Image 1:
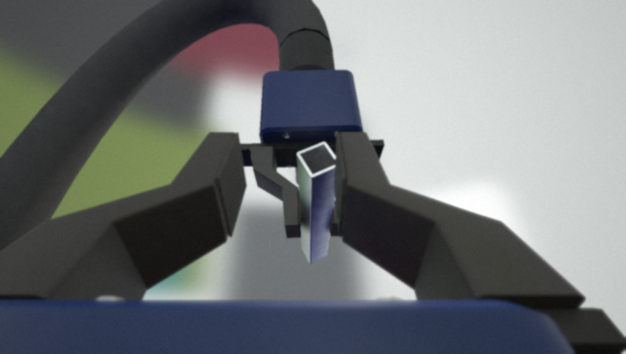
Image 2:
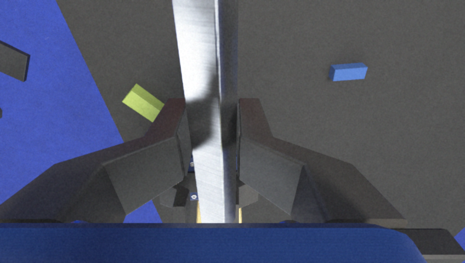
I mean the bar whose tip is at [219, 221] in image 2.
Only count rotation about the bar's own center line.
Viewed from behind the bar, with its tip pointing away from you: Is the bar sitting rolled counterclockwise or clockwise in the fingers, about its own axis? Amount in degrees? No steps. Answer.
25° clockwise
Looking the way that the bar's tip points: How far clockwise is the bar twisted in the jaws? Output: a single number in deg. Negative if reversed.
+25
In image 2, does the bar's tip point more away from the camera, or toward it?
Away
